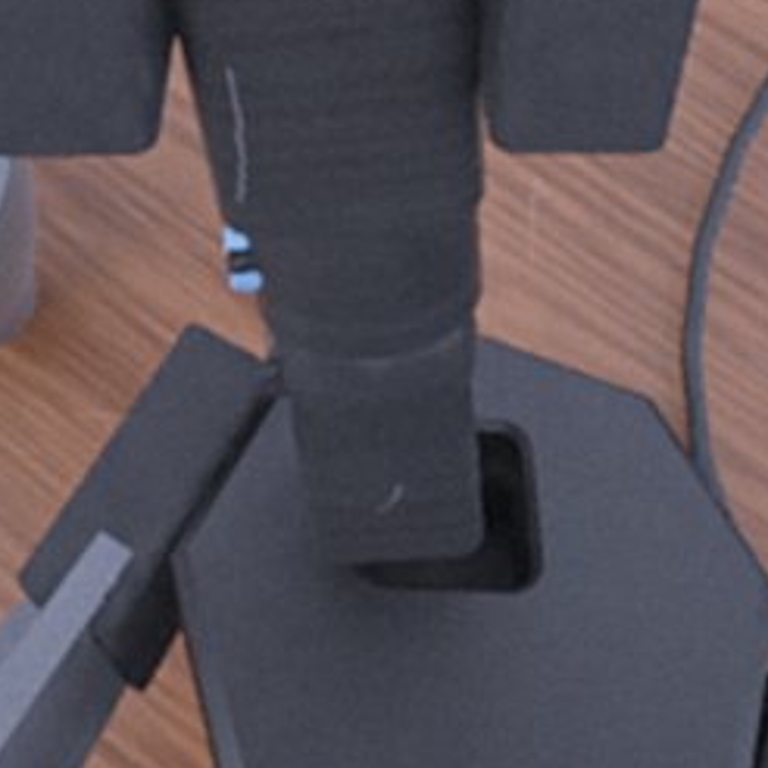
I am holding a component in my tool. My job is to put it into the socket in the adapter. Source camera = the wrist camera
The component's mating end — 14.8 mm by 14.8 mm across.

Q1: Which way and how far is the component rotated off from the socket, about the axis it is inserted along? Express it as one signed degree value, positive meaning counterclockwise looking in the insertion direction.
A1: +3.6°
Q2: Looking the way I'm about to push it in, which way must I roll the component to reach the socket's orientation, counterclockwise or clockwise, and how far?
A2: Clockwise, 3.6°.
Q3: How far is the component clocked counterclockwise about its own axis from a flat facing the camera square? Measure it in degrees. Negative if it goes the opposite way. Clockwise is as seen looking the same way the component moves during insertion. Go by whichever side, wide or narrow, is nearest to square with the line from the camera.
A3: -4.1
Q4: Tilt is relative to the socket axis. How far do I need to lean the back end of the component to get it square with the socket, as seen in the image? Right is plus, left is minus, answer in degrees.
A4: 6.6°
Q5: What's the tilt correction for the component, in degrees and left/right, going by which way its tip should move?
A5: 6.6° left
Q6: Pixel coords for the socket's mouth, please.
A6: [443, 497]
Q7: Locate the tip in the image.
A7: [396, 487]
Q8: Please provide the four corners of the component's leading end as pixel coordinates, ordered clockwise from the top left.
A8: [321, 426], [464, 415], [480, 554], [321, 566]
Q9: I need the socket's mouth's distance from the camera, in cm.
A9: 11.7 cm
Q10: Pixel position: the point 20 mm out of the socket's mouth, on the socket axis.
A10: [458, 361]
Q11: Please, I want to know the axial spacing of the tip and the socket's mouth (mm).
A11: 1 mm
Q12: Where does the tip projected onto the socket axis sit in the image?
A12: [444, 491]
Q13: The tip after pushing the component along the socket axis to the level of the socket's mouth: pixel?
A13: [396, 493]
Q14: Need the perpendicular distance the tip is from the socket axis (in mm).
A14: 4 mm
